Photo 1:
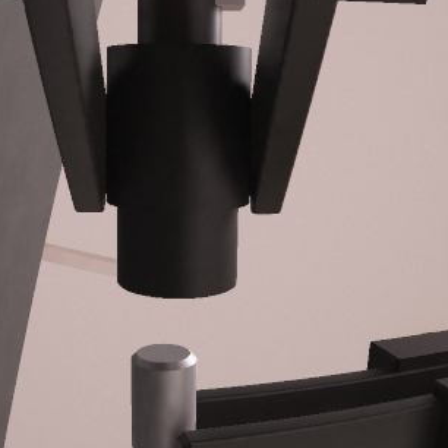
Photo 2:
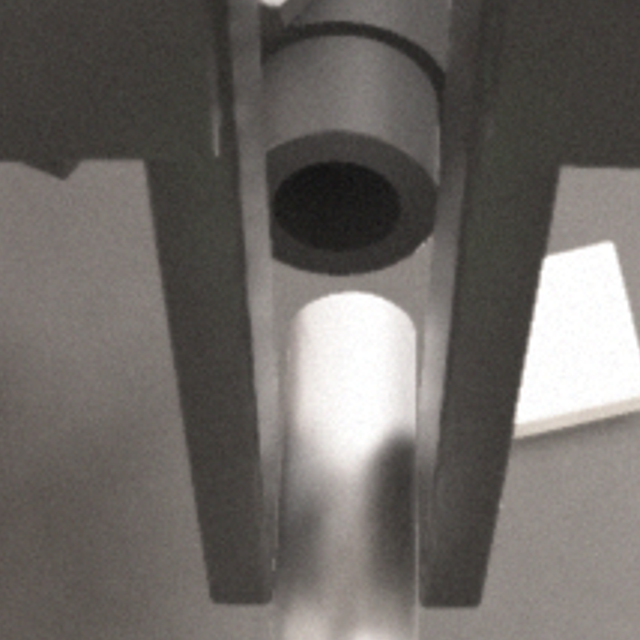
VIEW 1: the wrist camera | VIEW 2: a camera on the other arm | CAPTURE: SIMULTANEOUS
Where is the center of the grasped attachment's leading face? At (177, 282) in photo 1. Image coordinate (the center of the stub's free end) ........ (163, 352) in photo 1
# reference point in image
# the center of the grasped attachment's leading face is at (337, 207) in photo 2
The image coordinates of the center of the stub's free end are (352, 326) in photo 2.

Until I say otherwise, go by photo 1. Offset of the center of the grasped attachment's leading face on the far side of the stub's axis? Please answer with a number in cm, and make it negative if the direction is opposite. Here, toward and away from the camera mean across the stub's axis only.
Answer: -0.16

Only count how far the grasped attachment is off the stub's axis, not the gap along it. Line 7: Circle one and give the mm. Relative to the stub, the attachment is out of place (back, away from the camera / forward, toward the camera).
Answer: Forward, toward the camera, 1.6 mm
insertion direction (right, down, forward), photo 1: [-0.01, 1.00, 0.02]
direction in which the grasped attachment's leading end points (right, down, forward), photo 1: [-0.01, 1.00, 0.02]
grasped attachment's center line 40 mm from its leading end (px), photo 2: (343, 21)
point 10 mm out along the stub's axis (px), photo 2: (353, 267)
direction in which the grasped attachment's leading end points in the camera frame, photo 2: [-0.04, 0.80, -0.60]
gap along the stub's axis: 1.83 cm
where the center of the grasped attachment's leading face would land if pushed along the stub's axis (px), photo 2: (333, 313)
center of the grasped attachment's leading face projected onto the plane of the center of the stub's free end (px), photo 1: (176, 355)

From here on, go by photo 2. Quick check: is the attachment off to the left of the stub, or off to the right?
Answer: It's off to the left.

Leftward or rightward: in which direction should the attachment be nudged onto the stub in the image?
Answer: Rightward
